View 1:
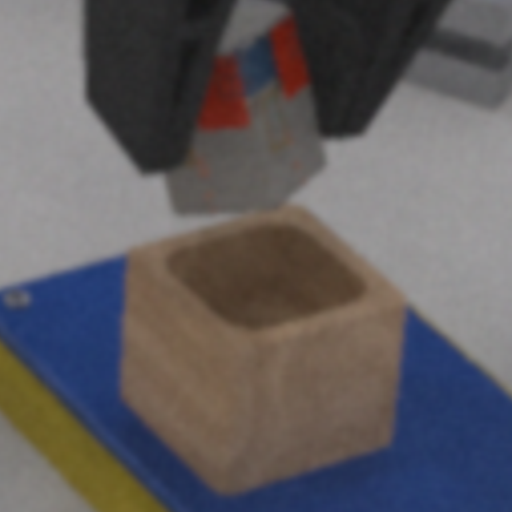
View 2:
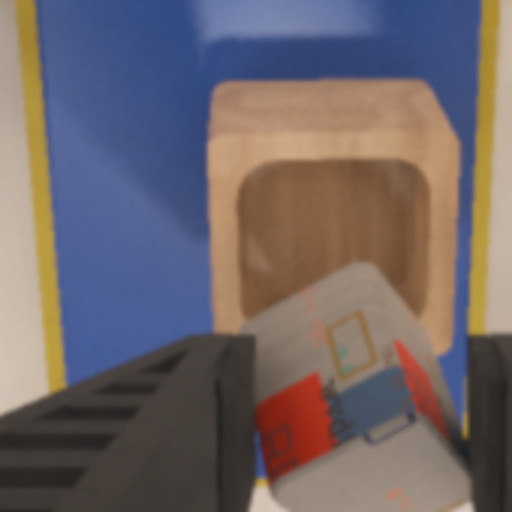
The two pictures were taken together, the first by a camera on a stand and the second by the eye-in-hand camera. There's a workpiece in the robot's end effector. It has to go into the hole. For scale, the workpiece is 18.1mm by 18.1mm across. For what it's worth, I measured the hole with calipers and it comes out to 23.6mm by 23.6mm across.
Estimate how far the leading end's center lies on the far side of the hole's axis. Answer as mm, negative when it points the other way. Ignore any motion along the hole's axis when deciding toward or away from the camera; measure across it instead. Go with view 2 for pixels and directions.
+6.1

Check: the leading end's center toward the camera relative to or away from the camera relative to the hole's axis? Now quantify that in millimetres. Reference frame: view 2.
Away, 6.1 mm

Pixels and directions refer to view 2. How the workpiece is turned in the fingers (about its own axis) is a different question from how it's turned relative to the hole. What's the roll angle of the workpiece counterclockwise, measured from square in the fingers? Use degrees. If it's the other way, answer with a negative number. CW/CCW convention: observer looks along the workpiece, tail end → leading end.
+28.0

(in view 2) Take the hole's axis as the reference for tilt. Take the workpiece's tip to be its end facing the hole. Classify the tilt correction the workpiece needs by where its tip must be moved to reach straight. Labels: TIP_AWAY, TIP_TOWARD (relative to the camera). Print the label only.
TIP_AWAY

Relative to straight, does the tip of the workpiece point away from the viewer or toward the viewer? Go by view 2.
toward

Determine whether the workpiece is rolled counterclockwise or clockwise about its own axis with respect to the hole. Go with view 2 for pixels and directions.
Counterclockwise

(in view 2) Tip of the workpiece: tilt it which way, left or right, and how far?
4.8° to the right

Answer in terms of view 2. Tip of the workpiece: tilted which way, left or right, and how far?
4.8° to the left
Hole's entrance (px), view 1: (266, 275)
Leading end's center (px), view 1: (251, 190)
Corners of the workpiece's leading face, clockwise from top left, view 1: (172, 217), (226, 171), (329, 163), (276, 210)
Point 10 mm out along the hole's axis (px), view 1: (270, 214)
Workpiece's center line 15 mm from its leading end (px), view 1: (225, 90)
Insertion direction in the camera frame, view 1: [-0.05, 0.77, 0.64]
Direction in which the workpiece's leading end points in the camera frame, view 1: [0.25, 0.86, 0.44]
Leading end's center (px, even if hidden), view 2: (334, 333)
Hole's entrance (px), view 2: (334, 249)
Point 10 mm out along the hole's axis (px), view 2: (340, 282)
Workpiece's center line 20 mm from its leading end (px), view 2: (372, 467)
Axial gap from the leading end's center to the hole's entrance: 10.3 mm
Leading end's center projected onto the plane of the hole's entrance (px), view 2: (328, 297)
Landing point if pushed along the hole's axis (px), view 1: (246, 252)

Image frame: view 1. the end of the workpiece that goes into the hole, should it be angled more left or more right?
left
